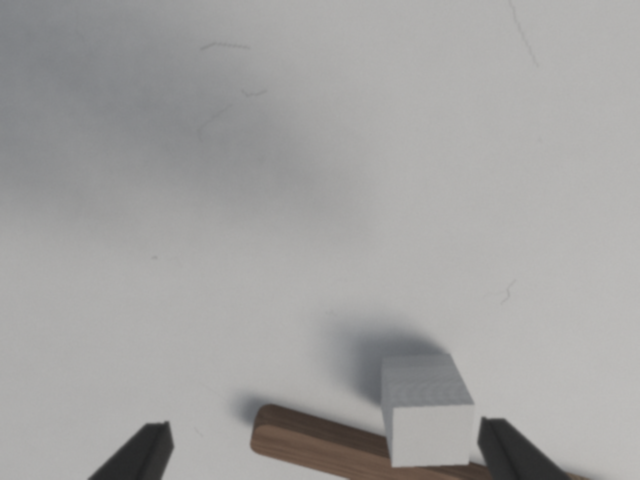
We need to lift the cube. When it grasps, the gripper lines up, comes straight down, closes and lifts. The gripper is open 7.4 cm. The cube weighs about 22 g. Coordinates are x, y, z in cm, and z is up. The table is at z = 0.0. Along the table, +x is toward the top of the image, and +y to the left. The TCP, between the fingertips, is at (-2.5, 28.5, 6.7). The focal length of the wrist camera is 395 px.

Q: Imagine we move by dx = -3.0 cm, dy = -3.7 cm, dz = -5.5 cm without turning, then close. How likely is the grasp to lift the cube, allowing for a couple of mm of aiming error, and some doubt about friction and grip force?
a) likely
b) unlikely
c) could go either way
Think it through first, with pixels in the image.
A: Open fingertips: (324, 378) and (510, 375)
Their height above the table: 1.3 cm
Way in: clear.
The fingers overlap it by 1.7 cm from their tips.
Width at the pads: 2.8 cm
Once gripped, the pads press on it head-on.
Weight: about 22 g
Center of mass: (422, 407), 1.4 cm horizontally from the middle of where it's gripped
The pads can hold that.
Answer: a

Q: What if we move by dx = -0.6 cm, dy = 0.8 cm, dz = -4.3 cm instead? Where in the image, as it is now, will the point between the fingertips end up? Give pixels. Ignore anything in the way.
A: (301, 343)

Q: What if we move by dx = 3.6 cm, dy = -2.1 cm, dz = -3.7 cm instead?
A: (395, 236)

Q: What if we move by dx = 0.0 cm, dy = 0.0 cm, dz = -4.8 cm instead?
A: (323, 321)

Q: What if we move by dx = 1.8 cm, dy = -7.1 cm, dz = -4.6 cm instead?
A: (534, 279)

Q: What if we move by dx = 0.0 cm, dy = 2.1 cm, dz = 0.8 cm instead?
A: (230, 461)

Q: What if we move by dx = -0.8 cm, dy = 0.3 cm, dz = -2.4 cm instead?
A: (313, 388)
